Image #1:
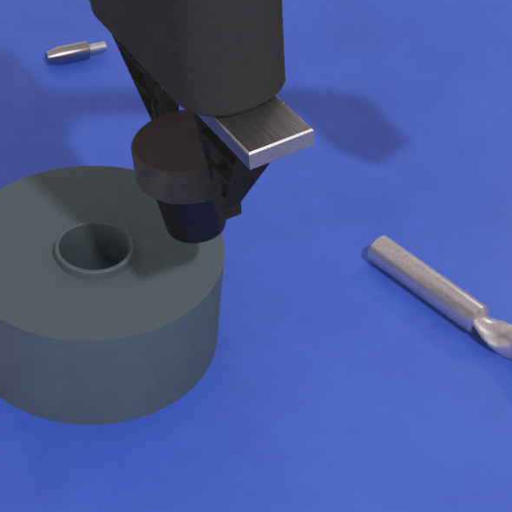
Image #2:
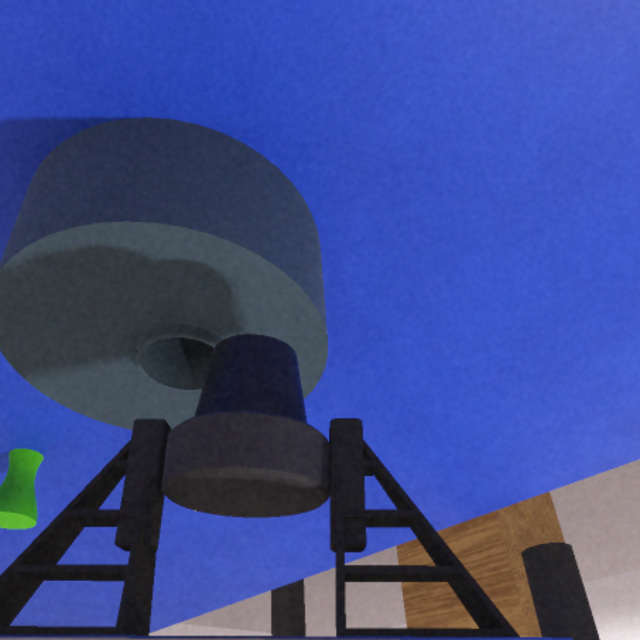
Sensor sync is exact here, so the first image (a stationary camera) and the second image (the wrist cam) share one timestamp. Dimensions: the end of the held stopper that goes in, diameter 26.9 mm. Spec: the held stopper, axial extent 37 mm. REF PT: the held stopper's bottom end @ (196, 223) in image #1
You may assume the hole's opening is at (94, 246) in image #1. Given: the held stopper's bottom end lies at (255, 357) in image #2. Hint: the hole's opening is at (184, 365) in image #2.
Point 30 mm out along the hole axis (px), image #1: (93, 182)
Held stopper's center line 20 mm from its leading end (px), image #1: (190, 179)
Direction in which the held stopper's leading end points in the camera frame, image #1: [0.15, 0.73, 0.67]
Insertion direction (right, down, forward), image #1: [0.01, 0.73, 0.68]
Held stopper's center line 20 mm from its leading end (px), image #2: (251, 429)
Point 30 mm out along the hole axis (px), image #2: (176, 447)
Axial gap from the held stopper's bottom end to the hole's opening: 0.021 m
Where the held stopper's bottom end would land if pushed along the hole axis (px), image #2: (256, 296)
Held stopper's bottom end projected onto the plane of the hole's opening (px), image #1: (193, 268)

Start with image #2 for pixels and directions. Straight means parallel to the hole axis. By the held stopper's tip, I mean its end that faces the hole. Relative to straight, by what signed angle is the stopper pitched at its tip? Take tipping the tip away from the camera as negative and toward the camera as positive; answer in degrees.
+8°

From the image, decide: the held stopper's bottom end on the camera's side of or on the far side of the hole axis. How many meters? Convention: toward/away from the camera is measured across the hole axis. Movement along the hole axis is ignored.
0.034 m to the camera's side

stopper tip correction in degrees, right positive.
-2

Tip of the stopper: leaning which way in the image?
Right
